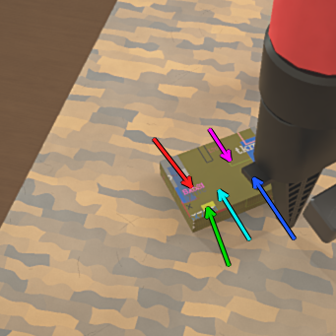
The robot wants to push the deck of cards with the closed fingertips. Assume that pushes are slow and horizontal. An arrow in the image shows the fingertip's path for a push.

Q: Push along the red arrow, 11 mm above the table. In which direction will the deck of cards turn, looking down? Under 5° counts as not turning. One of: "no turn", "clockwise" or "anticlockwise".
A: anticlockwise
